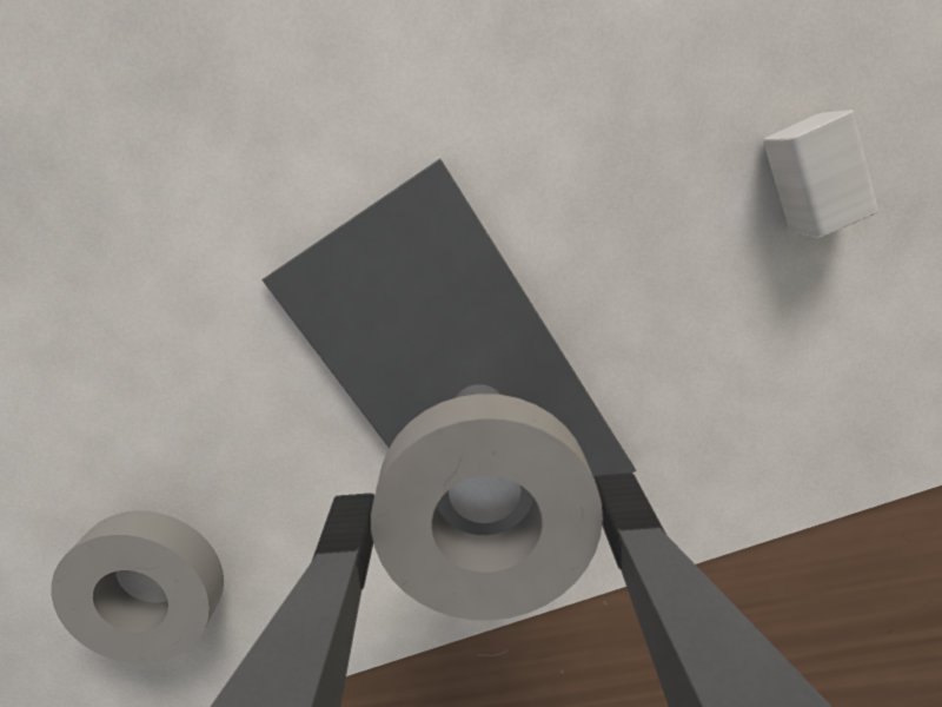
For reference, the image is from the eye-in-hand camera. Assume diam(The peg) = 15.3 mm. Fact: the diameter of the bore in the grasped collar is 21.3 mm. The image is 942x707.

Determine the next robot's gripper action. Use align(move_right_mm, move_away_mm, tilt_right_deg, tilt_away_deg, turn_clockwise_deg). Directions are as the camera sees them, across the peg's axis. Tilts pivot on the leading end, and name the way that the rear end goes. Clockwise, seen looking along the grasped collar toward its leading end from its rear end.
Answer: align(0.1, 0.1, 0, 0, 0)
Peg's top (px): (484, 491)
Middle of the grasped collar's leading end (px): (484, 491)
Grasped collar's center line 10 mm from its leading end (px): (486, 517)
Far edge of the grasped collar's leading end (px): (490, 580)
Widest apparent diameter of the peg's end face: 72 px
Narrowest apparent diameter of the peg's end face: 63 px
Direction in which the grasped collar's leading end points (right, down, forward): [-0.02, -0.31, 0.95]
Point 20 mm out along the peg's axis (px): (488, 547)
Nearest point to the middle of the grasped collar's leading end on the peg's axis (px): (484, 492)
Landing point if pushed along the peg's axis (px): (484, 491)
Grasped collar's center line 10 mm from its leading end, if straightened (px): (486, 517)
